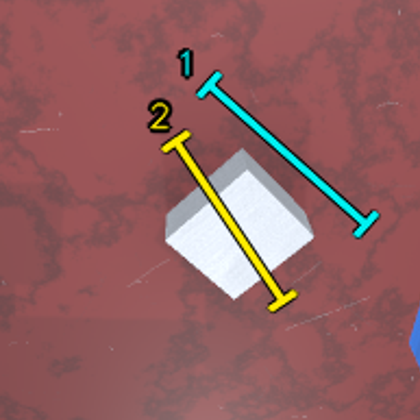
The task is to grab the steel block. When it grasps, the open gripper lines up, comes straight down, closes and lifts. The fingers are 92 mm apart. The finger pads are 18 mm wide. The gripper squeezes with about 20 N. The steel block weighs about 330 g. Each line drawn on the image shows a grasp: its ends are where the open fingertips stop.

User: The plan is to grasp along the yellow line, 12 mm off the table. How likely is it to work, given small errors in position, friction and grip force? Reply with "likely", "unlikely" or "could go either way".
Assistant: likely
